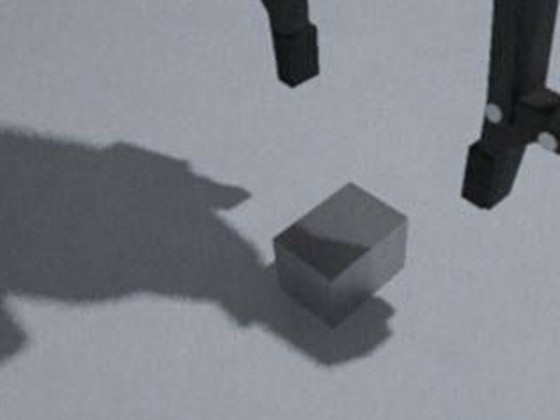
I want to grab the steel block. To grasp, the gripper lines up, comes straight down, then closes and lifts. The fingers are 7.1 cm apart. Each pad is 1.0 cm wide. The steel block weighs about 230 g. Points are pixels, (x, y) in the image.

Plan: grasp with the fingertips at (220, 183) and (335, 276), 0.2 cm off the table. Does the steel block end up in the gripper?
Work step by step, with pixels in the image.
Way in: a finger hits the steel block at (361, 235).
Answer: No
